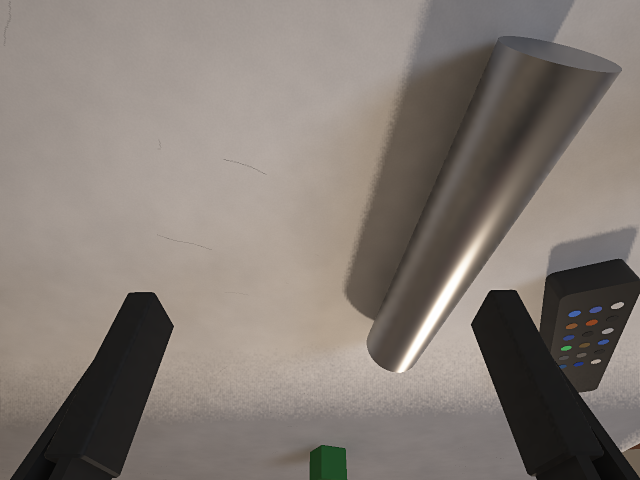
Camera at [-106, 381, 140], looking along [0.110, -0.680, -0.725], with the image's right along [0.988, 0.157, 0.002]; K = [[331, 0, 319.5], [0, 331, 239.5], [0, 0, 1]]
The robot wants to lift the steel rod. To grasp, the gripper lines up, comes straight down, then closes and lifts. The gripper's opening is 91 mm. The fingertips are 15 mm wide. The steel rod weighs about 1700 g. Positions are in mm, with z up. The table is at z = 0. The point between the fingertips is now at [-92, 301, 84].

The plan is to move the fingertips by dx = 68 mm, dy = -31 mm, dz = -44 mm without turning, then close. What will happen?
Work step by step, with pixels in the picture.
Open fingertips: [355, 282] and [548, 281]
Their height above the table: 40 mm
Way in: clear.
Between the pads: nothing. They close 2 mm short of it.
Answer: The fingers miss it, and close on air.
